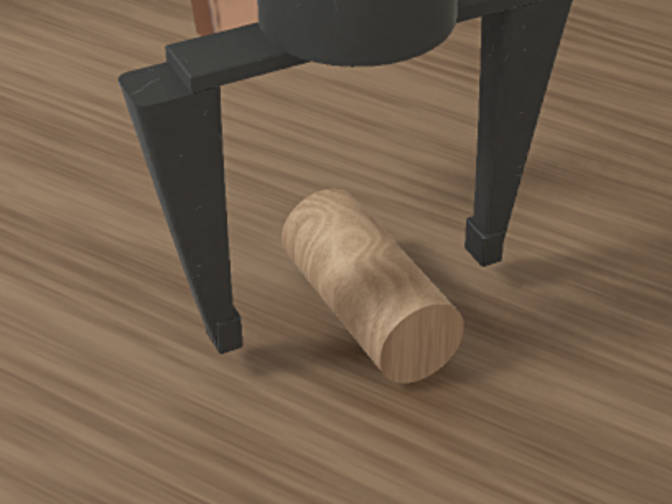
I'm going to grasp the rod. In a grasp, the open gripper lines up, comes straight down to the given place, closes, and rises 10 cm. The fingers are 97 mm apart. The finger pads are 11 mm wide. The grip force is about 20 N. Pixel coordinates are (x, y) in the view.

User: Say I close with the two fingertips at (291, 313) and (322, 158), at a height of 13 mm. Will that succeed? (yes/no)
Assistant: no
